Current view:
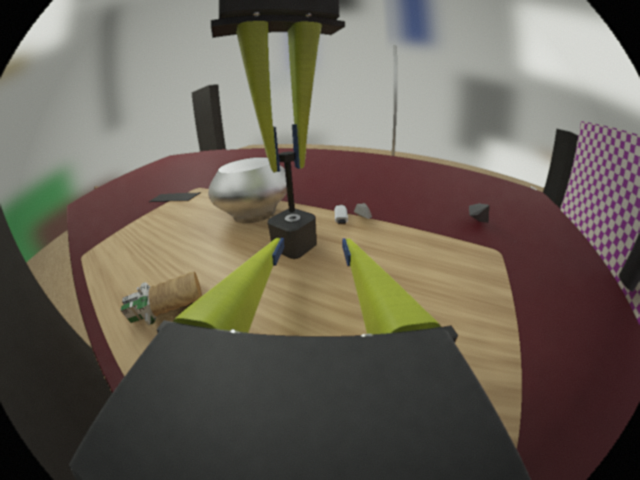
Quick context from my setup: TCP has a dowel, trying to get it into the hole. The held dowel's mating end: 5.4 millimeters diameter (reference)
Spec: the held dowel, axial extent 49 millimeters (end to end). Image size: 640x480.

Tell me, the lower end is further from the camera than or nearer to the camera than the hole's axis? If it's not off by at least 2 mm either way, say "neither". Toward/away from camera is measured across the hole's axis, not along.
Further

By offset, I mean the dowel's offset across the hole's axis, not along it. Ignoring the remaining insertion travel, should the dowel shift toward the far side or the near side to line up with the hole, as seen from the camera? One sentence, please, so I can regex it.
It should shift toward the near side.

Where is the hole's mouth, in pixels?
[292, 217]

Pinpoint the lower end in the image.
[292, 212]

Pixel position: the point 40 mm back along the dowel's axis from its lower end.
[287, 164]

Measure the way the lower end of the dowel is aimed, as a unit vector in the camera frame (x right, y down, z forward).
[0.03, 0.84, 0.55]

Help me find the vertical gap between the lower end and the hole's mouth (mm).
2 mm

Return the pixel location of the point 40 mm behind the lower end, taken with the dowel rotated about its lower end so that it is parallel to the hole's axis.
[287, 164]

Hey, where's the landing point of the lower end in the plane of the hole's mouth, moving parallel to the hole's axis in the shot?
[292, 214]
